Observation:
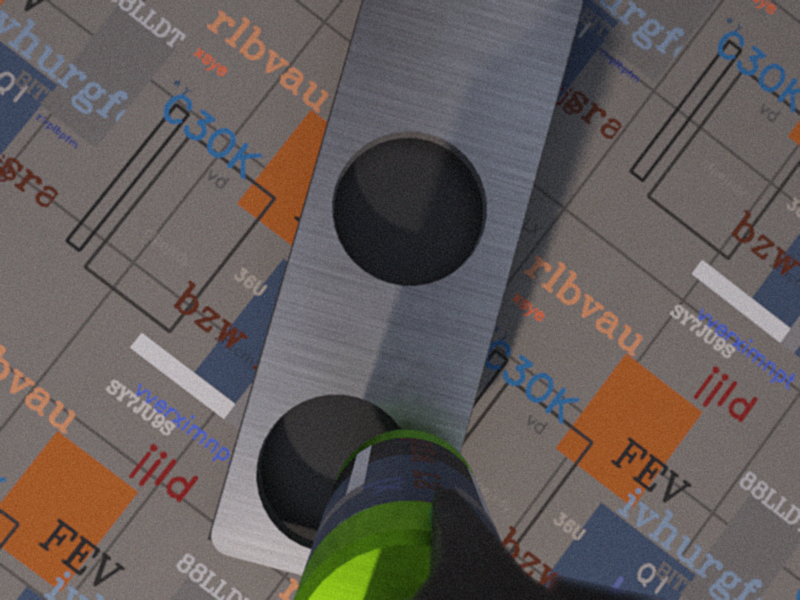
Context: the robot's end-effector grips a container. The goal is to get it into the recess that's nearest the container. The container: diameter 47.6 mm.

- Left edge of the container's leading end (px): (339, 497)
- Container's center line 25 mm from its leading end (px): (406, 533)
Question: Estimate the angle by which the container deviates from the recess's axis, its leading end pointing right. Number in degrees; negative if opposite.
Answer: 2
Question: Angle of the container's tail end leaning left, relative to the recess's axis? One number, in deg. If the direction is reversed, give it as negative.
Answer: 2
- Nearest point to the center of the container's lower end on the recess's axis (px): (333, 481)
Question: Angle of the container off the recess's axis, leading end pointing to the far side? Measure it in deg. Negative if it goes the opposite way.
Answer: -1
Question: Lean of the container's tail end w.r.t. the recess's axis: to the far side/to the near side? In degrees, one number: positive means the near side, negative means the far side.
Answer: -1
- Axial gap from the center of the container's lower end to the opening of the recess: 9.1 mm
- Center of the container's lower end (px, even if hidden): (405, 501)
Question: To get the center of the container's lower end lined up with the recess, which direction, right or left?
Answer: Left
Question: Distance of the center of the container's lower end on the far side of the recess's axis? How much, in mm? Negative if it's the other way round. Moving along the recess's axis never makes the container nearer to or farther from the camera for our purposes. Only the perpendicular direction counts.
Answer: 5.4
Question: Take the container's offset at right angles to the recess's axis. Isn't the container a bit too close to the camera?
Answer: No
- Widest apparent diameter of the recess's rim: 160 px
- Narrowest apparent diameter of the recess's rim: 156 px
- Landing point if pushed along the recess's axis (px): (404, 492)
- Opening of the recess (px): (335, 473)
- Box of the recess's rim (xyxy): [256, 394, 413, 552]
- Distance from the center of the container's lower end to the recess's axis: 24.4 mm
